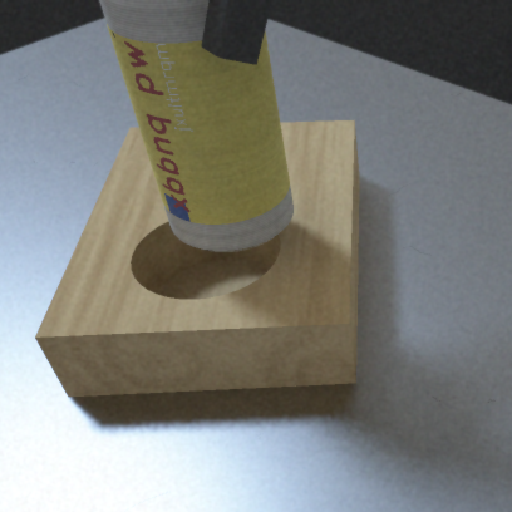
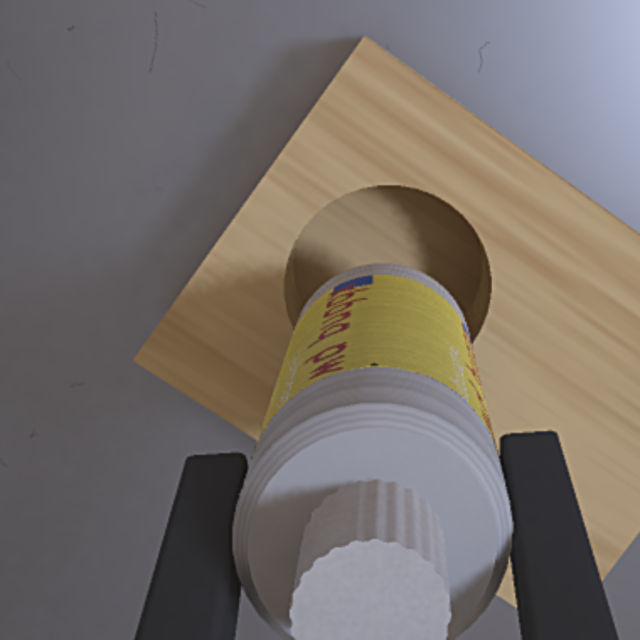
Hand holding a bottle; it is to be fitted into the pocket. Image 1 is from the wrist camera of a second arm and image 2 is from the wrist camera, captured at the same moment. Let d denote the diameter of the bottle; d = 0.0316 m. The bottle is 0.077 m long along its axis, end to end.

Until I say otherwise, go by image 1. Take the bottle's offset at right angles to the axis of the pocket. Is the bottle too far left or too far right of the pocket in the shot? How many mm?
Right, 8.9 mm
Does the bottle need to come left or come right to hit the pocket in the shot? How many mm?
Left, 8.9 mm
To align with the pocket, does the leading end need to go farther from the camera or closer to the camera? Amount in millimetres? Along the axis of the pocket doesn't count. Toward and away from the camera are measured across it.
closer, 1.8 mm
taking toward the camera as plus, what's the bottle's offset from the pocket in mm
-1.8 mm
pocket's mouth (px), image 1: [206, 251]
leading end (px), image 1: [234, 220]
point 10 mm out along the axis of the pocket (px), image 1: [197, 219]
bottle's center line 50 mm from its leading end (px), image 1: [187, 22]
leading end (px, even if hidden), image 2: [381, 345]
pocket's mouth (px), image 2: [388, 287]
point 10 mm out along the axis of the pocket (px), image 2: [388, 303]
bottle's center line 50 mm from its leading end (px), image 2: [376, 480]
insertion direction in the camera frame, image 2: [-0.07, -0.11, 0.99]
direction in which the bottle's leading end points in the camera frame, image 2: [-0.06, -0.12, 0.99]
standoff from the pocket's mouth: 6.6 mm
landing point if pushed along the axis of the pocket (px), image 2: [381, 333]
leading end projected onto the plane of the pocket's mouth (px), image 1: [239, 240]
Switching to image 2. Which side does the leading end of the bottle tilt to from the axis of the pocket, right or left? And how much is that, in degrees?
0°
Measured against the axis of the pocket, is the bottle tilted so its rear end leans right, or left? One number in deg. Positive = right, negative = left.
0
